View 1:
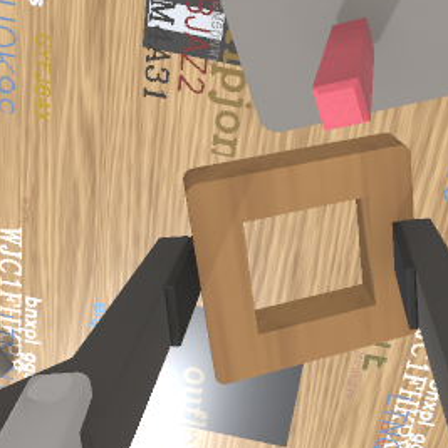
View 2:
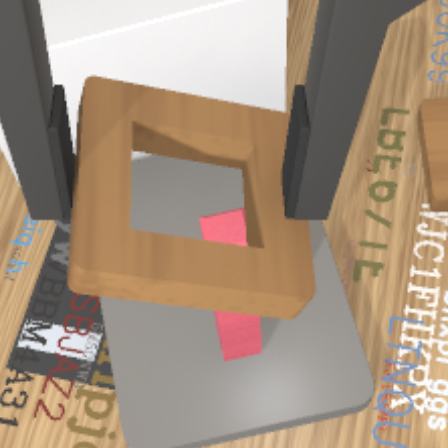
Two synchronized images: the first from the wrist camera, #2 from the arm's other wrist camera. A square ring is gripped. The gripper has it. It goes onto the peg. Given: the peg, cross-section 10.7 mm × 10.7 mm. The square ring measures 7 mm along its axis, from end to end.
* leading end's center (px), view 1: [302, 245]
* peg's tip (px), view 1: [340, 107]
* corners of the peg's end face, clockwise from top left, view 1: [319, 94], [353, 87], [362, 119], [328, 126]
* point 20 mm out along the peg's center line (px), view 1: [334, 144]
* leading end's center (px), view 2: [184, 209]
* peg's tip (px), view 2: [227, 228]
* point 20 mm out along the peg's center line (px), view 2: [222, 173]
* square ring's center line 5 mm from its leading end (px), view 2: [193, 192]
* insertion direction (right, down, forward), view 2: [0.11, 0.41, 0.91]
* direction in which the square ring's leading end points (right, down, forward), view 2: [-0.26, 0.44, 0.86]
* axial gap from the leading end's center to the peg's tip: 31.4 mm
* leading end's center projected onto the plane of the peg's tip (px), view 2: [200, 293]
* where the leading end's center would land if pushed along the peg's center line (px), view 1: [318, 169]

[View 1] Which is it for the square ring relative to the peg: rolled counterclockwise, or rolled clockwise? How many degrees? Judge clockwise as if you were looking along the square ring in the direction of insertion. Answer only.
clockwise, 11°

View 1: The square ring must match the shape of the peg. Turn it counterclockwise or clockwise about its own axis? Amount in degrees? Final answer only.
counterclockwise, 11°

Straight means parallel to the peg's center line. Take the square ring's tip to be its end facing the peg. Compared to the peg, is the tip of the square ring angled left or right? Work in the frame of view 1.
Left.

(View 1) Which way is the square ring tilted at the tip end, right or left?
Left

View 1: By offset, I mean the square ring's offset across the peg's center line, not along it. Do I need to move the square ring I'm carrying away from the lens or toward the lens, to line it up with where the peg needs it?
I need to move it toward the lens.

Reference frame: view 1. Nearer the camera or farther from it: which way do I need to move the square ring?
Nearer the camera.

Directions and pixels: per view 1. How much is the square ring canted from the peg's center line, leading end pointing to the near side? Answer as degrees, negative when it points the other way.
-9

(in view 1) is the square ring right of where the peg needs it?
no

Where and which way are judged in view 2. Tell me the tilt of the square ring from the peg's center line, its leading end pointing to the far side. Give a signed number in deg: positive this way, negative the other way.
-1

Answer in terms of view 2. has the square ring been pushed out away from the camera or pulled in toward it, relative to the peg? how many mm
pulled in toward the camera, 14.7 mm

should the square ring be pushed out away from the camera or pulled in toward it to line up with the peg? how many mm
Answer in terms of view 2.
pushed out away from the camera, 14.7 mm
